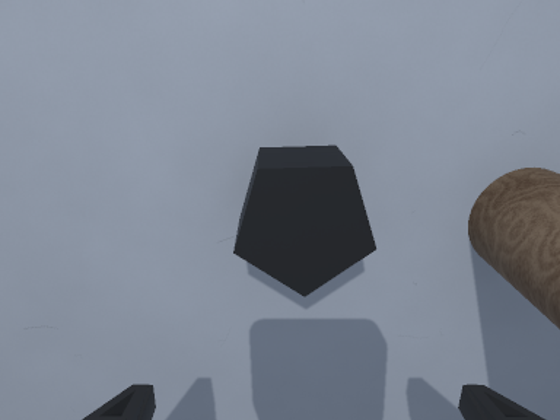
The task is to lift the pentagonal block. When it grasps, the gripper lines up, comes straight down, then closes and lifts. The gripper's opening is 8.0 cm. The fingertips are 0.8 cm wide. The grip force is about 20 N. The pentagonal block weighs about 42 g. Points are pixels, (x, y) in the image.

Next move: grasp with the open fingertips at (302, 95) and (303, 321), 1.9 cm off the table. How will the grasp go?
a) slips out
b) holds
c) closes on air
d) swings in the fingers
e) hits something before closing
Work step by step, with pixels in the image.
Way in: clear.
The fingers overlap it by 1.6 cm from their tips.
Width at the pads: 4.2 cm
Once gripped, the pads press on it head-on.
Weight: about 42 g
Center of mass: (301, 211), 0.2 cm horizontally from the middle of where it's gripped
The pads can hold that.
Answer: b
